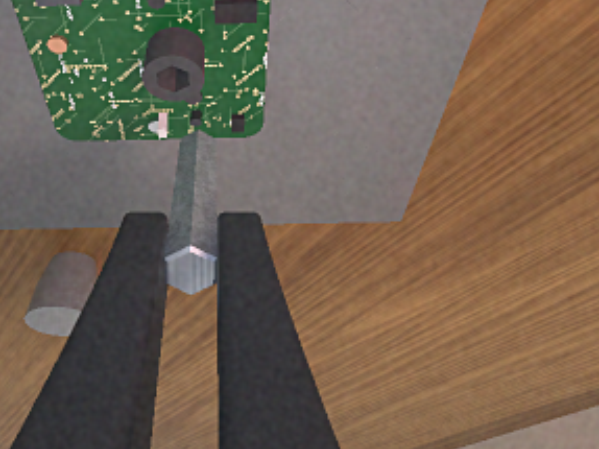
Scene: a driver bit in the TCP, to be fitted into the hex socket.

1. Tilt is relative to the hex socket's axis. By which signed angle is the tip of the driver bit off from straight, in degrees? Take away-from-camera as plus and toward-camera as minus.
+21.8°

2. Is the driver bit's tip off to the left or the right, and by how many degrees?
The right, 1.9°

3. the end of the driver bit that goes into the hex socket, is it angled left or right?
right

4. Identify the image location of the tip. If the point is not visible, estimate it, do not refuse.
[198, 146]

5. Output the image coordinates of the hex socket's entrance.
[173, 79]

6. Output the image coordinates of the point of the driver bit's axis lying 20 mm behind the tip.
[194, 202]

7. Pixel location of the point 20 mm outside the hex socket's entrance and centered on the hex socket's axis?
[167, 140]

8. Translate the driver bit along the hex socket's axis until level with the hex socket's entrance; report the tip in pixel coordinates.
[199, 78]

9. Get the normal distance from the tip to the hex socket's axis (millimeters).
6.8 mm
